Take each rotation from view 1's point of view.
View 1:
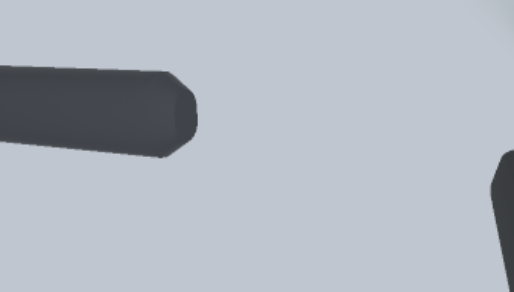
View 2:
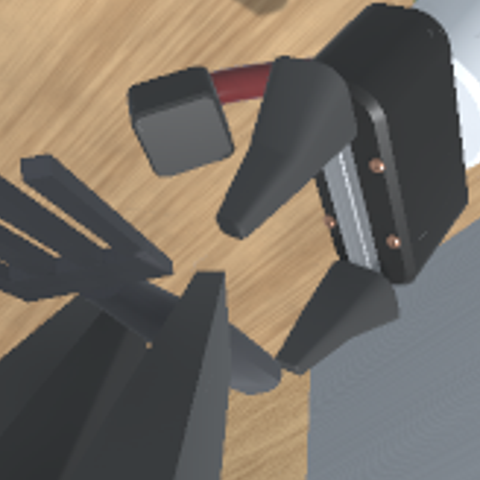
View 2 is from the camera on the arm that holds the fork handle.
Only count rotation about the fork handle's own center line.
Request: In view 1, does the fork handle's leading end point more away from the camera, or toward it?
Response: Toward
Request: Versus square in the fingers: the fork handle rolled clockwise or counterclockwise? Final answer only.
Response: Clockwise
